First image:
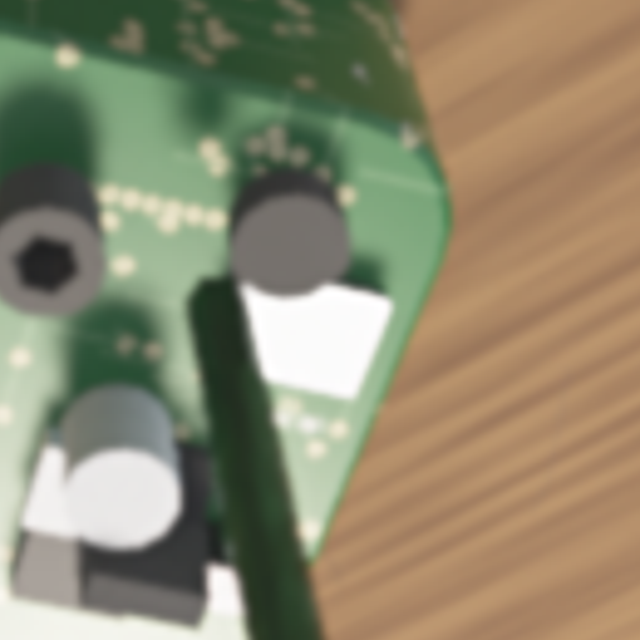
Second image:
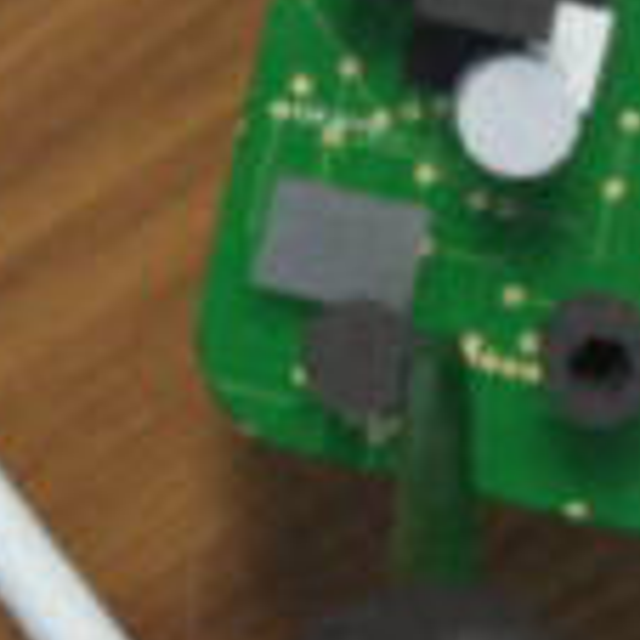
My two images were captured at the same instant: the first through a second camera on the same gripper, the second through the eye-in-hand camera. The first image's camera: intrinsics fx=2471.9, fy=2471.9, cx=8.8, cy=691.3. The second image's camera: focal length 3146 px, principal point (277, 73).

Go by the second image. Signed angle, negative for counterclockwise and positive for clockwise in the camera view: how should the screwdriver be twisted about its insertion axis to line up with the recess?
17.1°
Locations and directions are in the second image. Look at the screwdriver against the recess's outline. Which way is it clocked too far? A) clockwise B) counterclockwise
B
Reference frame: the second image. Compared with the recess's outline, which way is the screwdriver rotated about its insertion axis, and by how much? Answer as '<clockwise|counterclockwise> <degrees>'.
counterclockwise 17.1
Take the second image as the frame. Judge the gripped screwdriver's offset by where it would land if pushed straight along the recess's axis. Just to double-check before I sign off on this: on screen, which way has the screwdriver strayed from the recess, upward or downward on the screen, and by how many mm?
Upward, 0.9 mm
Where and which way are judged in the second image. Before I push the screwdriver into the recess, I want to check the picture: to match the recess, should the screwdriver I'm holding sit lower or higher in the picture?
lower
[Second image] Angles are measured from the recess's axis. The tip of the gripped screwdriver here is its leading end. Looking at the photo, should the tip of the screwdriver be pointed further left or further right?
It should be pointed further left.
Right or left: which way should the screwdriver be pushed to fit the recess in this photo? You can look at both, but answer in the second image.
It should be pushed to the right.
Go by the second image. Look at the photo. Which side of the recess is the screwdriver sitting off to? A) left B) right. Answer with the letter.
A
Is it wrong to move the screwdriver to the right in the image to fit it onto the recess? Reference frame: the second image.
No
